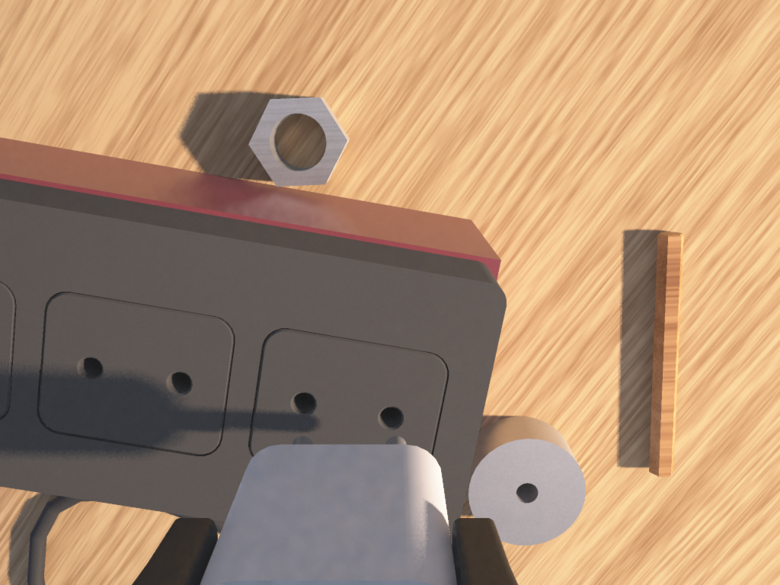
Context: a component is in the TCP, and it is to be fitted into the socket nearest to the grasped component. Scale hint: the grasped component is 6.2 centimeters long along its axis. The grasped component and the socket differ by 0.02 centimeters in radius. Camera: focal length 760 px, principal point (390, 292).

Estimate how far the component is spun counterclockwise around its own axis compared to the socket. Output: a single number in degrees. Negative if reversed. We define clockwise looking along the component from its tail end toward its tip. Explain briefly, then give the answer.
Across its tip, its midline runs from (292, 444) to (406, 444)
Matched to the socket, that would run from (293, 435) to (405, 453)
So it's rolled about 10° counterclockwise
So: 10
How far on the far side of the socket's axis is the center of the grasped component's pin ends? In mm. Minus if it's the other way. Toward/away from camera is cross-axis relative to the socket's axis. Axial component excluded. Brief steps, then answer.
Tip at (349, 444), socket at (347, 410)
Gap along the axis ≈ 9.3 mm
Pushed straight in, it lands at (351, 426)
Its miss has a component of 14.9 px away from the camera
Scale that way ≈ 4.33 px/mm
Offset = 14.9 / 4.33 = 3.4 mm
So: 3.4
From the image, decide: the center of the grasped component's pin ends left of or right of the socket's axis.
right
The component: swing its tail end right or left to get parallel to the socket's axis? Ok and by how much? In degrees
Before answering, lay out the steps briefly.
Tip at (349, 444)
30 mm back along its center line: (340, 522)
If it were straight, that would be at (340, 522)
The difference has a component of 0.0 px right
At about 6.03 px/mm, that's 0.0 / 6.03 = 0.0 mm
Its tail end leans asin(0.0 / 30) = 0° that way
So: 0 degrees
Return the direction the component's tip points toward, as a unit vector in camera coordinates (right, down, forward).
[0.00, -0.23, 0.97]
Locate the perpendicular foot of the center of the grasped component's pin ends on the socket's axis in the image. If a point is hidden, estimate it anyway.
(344, 428)
